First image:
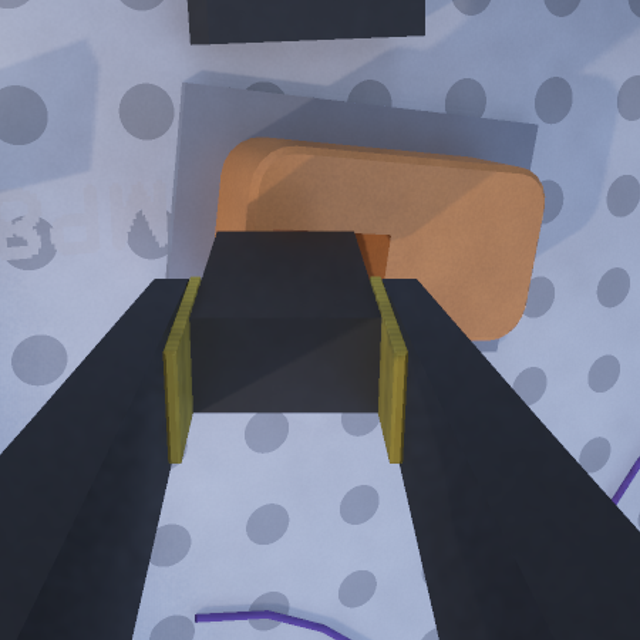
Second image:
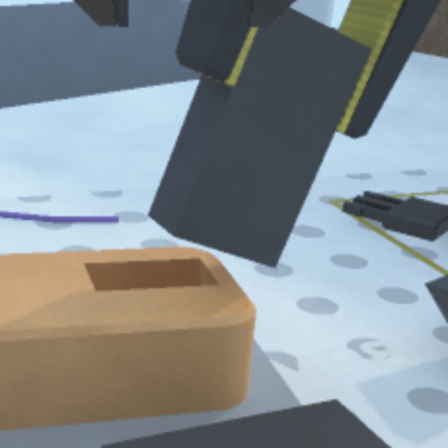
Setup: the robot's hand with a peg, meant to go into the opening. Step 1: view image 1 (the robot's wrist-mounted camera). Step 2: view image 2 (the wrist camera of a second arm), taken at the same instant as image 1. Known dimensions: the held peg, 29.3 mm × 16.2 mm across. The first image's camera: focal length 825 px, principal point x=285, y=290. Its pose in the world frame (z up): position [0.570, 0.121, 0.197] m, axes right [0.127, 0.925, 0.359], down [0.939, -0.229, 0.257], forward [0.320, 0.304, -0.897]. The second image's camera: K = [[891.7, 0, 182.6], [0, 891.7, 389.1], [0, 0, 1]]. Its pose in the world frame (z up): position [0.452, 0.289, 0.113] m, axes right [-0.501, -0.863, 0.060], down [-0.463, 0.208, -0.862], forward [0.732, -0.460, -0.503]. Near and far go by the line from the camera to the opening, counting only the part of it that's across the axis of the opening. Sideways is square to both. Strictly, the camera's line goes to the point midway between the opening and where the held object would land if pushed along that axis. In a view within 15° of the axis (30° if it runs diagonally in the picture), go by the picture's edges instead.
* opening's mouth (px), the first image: x=329, y=267
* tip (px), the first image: x=285, y=267
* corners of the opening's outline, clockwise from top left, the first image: x=273, y=228, x=391, y=235, x=380, y=303, x=264, y=301
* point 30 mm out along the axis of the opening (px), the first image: x=389, y=302
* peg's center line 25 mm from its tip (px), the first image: x=285, y=305
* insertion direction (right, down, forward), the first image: [-0.36, -0.26, 0.90]
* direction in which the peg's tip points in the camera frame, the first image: [0.00, -0.31, 0.95]
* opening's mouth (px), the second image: x=150, y=274
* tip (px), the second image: x=211, y=242
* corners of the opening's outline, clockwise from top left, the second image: x=83, y=263, x=200, y=258, x=219, y=284, x=96, y=291
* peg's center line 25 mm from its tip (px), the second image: x=252, y=142
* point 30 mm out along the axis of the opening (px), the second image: x=156, y=151
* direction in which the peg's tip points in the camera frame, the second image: [-0.37, 0.87, 0.31]
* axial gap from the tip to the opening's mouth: 8.2 mm
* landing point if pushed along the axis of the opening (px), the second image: x=209, y=273
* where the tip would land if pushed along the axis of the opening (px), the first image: x=272, y=258

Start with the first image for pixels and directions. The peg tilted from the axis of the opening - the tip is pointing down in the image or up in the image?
up

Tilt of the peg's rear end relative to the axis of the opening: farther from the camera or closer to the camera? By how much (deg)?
16° closer

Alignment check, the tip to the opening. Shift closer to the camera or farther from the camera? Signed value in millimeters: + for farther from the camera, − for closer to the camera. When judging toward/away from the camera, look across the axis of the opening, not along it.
13.6

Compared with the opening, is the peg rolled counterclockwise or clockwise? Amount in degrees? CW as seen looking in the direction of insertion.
8° counterclockwise
